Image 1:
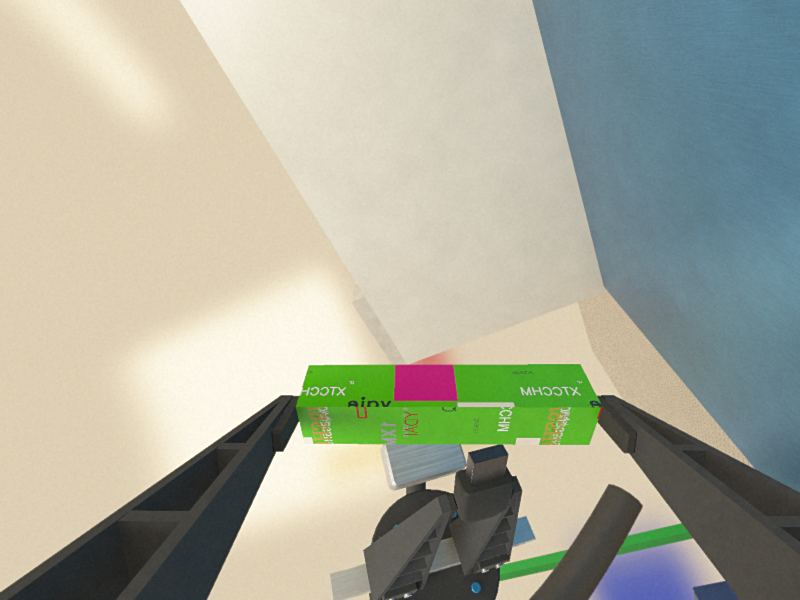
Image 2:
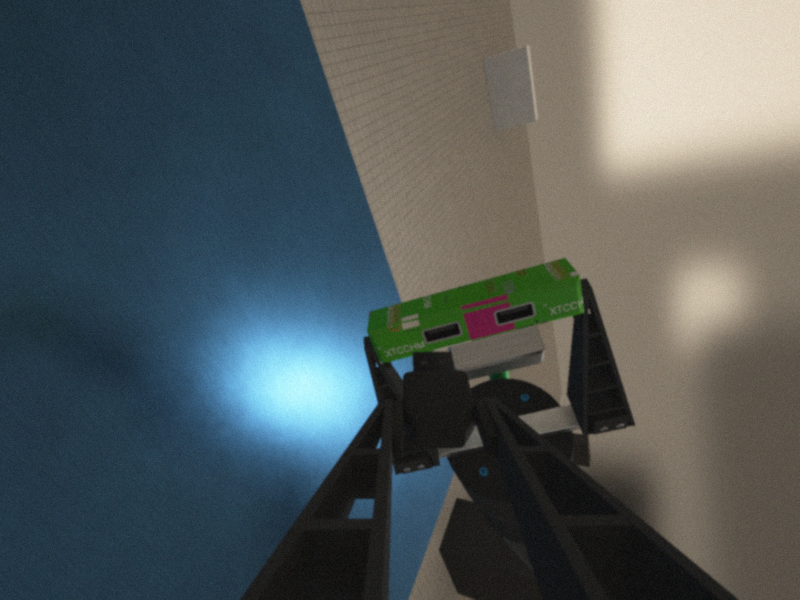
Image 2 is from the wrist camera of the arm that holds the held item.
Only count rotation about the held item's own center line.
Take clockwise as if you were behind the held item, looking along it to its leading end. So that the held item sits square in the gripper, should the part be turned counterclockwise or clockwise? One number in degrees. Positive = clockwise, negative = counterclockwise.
0
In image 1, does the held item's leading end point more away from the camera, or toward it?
toward
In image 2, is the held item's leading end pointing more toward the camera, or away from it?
away
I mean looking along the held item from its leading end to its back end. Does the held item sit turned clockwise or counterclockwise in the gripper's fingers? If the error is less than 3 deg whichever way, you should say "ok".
ok
